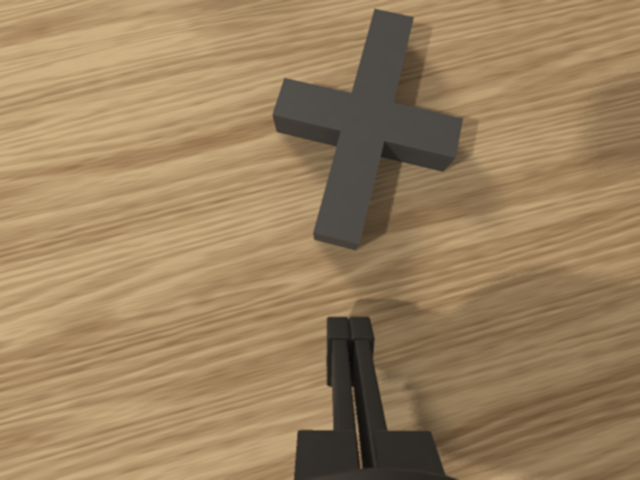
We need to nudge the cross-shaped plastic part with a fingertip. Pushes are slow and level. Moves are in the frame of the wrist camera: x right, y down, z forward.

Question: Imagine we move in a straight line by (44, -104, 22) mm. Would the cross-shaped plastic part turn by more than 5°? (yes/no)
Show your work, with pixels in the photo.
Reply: The push goes from (347, 340) to (428, 127).
In the photo, it goes mostly up.
The center of mass is at (365, 125).
The push's line passes right of the center of mass.
Pushing up, right of the center of mass, turns it counterclockwise.
Answer: yes

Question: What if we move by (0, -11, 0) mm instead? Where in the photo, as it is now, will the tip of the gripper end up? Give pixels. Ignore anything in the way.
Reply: (347, 316)

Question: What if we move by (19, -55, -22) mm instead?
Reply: (402, 216)

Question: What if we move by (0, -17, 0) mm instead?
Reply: (347, 302)
